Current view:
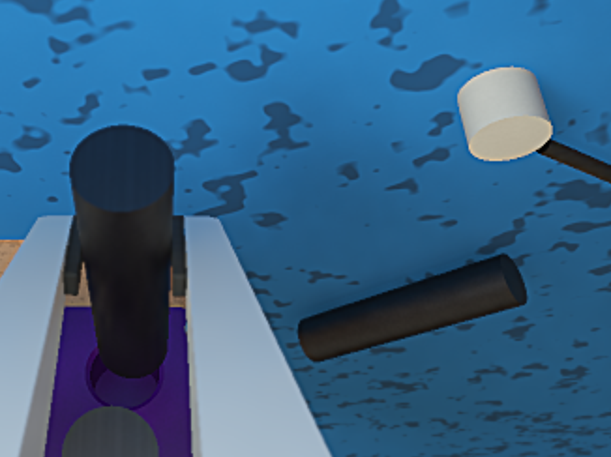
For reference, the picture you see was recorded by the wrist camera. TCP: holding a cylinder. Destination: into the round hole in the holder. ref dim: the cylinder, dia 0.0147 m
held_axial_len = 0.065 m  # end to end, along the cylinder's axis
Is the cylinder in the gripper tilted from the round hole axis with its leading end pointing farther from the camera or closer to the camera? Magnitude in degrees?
closer, 1°
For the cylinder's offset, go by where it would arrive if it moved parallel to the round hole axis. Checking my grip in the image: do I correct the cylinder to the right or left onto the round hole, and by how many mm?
Left, 2.2 mm
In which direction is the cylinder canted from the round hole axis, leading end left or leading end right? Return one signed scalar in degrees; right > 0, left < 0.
0
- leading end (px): [132, 345]
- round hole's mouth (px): [124, 372]
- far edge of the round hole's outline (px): [122, 339]
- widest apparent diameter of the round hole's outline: 70 px
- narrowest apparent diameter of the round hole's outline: 67 px
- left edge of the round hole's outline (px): [89, 374]
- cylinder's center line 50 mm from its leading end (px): [125, 222]
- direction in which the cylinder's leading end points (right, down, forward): [0.03, 0.52, 0.85]
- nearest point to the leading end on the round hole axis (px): [122, 349]
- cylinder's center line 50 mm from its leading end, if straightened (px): [126, 226]
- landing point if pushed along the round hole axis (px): [134, 368]
